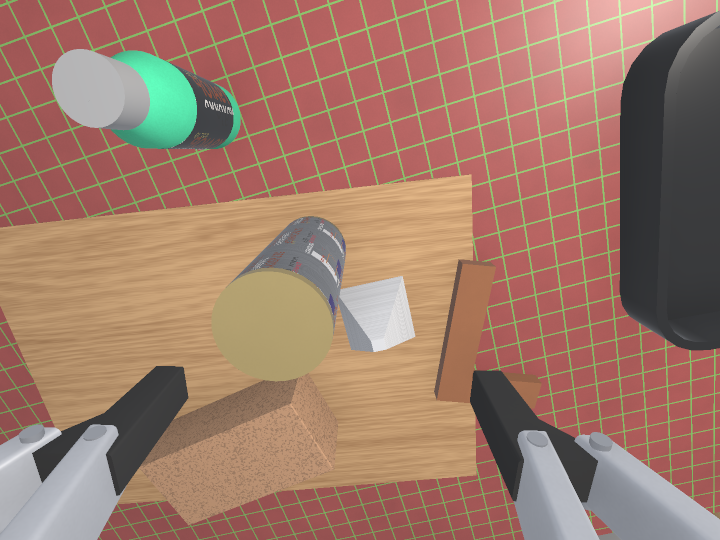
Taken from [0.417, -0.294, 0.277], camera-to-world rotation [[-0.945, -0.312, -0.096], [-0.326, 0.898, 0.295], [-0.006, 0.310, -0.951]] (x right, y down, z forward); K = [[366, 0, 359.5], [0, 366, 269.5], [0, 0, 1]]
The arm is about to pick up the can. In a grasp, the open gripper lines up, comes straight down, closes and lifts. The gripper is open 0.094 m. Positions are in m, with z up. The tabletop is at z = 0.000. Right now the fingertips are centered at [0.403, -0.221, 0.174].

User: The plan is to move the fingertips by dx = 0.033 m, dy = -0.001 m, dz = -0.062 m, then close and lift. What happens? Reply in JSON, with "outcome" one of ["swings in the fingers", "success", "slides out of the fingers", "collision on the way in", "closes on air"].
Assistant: {"outcome": "success"}

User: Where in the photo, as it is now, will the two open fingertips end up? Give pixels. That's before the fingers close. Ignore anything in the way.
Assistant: [177, 284] and [372, 287]

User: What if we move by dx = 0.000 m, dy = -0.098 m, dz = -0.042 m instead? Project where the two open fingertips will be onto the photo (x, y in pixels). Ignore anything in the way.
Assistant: [290, 92] and [551, 95]

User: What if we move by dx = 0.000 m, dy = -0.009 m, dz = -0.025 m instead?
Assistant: [219, 325] and [462, 329]

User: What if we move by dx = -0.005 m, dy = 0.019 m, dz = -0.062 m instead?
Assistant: [244, 342] and [430, 345]

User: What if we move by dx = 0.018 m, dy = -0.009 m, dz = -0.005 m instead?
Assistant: [145, 337] and [429, 341]
